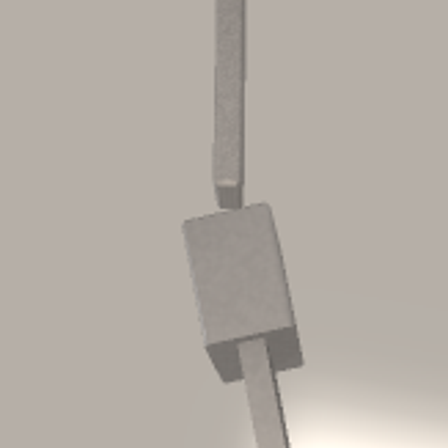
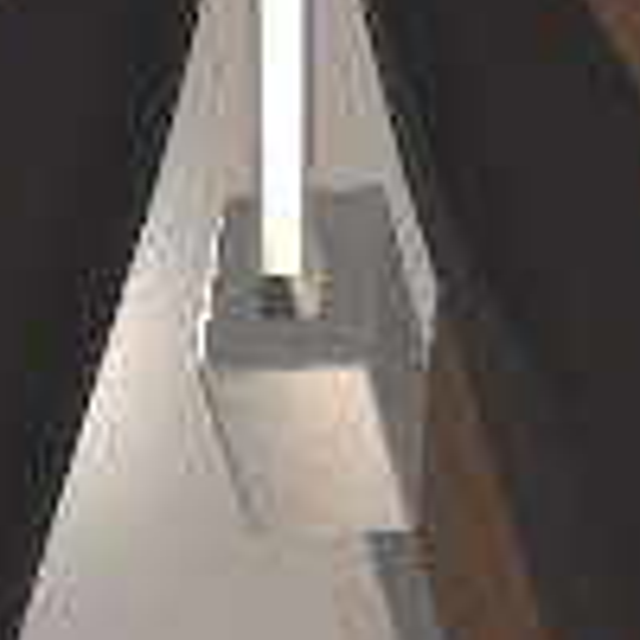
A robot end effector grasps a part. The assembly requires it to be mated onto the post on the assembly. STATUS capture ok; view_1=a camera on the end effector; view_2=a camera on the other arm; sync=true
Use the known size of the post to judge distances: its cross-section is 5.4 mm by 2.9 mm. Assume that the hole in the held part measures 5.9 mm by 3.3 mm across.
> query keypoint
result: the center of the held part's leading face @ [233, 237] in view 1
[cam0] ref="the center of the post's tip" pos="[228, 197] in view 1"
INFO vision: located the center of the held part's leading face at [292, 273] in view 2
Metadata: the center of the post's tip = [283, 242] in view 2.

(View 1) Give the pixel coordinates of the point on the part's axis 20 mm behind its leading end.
[268, 415]
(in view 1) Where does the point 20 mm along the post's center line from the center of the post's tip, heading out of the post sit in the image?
[225, 377]
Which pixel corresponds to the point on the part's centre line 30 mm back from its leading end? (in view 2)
[391, 619]
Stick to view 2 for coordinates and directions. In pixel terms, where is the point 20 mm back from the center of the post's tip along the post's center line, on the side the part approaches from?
[284, 502]
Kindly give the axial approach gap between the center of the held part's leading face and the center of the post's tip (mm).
3.7 mm
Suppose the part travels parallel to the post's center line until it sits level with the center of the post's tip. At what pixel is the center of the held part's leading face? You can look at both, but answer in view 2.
[292, 222]
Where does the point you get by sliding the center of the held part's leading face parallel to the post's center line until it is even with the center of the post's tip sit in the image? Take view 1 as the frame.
[233, 204]
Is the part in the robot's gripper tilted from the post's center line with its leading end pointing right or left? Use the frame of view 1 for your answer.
Left
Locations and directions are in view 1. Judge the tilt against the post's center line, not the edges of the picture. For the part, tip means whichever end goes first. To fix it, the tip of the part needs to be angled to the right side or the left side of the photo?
It needs to be angled to the right side.
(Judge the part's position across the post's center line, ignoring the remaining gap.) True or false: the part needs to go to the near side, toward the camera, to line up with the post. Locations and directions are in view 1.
True
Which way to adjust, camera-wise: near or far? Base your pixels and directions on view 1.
Near.
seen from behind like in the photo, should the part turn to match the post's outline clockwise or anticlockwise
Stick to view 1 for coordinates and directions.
clockwise
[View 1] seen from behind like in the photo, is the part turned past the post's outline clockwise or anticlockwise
anticlockwise
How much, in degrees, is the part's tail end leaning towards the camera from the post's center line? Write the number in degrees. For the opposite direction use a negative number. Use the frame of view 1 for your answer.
-1
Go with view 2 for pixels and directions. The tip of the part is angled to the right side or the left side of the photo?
It is angled to the left side.
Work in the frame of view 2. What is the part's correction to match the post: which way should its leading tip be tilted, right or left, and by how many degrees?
Right, 11 degrees
